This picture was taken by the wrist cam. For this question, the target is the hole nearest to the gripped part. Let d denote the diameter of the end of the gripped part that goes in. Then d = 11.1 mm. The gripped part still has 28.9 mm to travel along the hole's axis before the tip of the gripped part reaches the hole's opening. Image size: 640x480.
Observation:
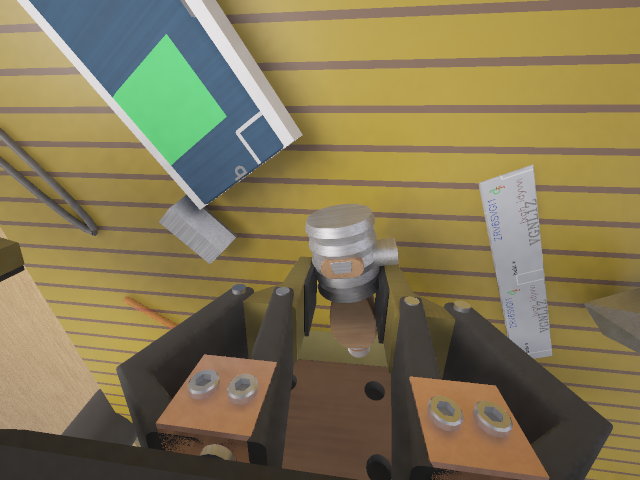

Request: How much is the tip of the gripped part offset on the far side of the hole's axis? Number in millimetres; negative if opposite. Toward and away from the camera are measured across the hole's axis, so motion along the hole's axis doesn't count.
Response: 1.7

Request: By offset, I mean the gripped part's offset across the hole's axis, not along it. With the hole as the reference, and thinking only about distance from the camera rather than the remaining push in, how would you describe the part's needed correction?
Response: Closer to the camera

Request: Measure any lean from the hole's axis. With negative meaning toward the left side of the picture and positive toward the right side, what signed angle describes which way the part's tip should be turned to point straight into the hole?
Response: -8.6°

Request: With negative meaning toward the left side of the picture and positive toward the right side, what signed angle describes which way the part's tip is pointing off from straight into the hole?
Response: +8.6°

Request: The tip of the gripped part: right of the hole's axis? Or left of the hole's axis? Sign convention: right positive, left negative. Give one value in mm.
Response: -9.8

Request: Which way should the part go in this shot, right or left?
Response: It should go right.

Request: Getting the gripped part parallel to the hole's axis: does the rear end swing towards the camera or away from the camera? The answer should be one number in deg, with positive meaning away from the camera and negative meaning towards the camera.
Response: -0.5
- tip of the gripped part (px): (359, 349)
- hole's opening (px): (374, 390)
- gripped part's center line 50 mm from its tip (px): (346, 267)
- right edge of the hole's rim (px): (385, 392)
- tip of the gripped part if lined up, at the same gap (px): (378, 355)
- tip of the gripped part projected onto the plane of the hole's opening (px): (357, 384)
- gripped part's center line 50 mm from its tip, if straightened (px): (363, 269)
